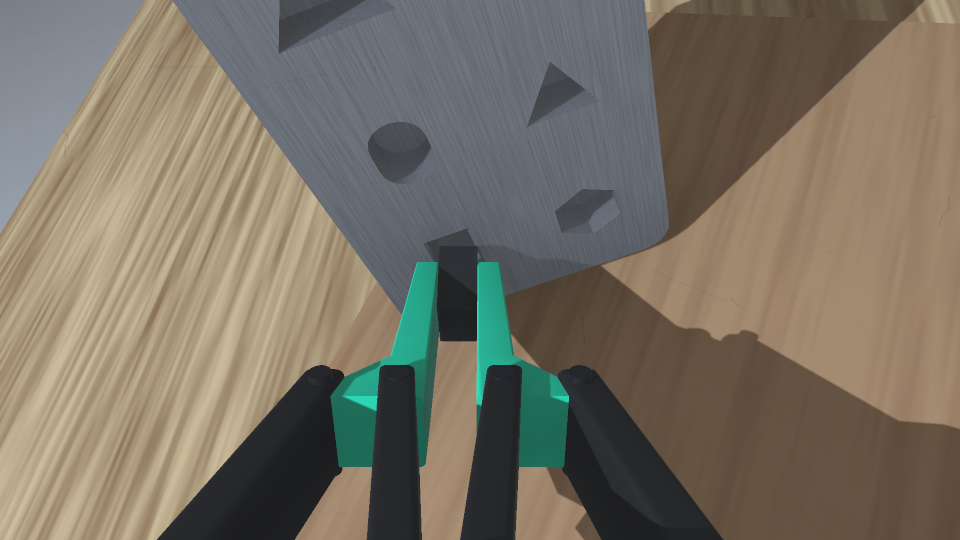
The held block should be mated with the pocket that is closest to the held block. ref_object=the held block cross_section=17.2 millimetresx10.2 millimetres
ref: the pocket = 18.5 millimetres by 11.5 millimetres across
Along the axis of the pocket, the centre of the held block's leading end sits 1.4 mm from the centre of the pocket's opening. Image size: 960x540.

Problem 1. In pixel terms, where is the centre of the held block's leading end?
(459, 263)
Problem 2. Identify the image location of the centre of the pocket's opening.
(457, 257)
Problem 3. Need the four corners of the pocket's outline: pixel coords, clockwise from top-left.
(426, 244), (467, 230), (486, 268), (448, 281)
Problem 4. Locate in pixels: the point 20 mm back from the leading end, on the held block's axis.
(457, 325)
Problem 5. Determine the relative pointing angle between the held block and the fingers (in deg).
27°
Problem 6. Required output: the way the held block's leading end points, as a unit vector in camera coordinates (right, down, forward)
[0.00, -0.81, 0.58]
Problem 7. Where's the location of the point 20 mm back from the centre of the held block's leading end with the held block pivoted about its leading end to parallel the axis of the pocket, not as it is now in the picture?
(472, 321)
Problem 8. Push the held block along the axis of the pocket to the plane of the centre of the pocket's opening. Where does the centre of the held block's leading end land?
(458, 259)
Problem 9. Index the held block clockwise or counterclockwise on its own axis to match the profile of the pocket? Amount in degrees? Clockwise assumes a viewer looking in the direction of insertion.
counterclockwise, 16°
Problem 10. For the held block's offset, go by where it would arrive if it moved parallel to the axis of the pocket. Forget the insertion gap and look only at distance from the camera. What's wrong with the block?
Too far from the camera.
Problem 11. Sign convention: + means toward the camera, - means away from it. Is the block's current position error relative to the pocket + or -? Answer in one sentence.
The error is -.
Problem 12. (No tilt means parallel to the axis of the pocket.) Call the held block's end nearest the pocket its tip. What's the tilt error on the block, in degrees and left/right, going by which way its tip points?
11° right
